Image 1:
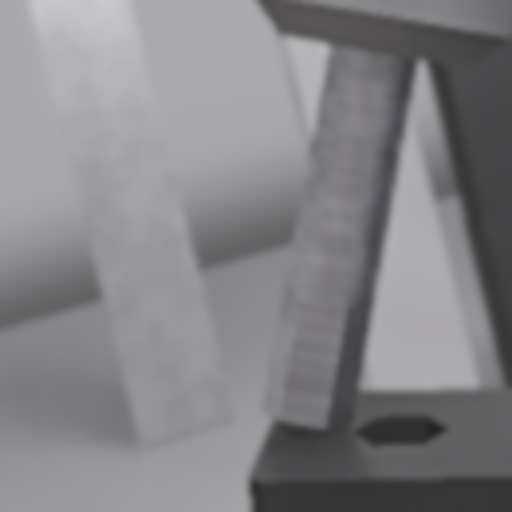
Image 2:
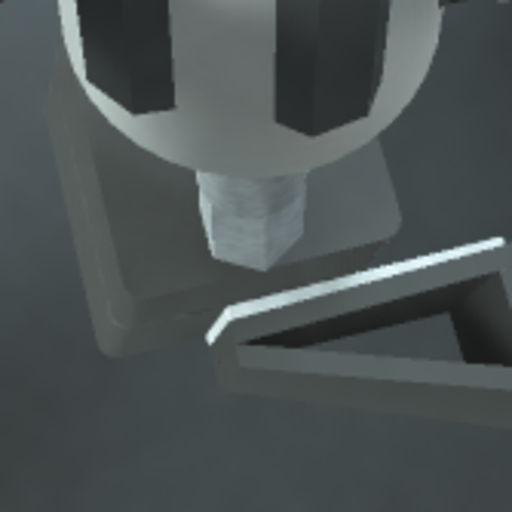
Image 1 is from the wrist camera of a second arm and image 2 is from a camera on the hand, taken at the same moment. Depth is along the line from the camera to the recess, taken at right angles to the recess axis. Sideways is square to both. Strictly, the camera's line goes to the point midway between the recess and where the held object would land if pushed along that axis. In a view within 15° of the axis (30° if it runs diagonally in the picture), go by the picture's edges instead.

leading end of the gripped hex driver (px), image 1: [306, 420]
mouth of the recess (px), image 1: [400, 430]
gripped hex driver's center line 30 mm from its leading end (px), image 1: [373, 57]
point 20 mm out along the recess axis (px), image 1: [398, 185]
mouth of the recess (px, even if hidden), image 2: [229, 119]
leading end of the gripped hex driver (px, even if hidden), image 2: [251, 223]
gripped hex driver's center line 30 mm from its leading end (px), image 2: [251, 26]
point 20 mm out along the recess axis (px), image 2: [271, 33]
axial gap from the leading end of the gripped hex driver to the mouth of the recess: 0.8 mm
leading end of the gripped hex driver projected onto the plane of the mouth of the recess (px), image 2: [249, 226]
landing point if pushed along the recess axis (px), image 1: [306, 430]

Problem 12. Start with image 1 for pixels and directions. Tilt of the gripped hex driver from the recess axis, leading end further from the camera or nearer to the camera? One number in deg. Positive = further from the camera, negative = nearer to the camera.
-5

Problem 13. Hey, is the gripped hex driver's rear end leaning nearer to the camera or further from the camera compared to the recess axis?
further

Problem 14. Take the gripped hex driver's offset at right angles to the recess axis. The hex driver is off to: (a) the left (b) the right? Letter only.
a

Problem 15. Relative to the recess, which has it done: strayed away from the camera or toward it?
away

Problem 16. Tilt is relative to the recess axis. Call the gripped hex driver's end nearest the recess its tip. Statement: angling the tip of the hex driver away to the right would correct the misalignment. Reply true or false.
true

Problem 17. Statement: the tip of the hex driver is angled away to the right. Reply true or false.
false
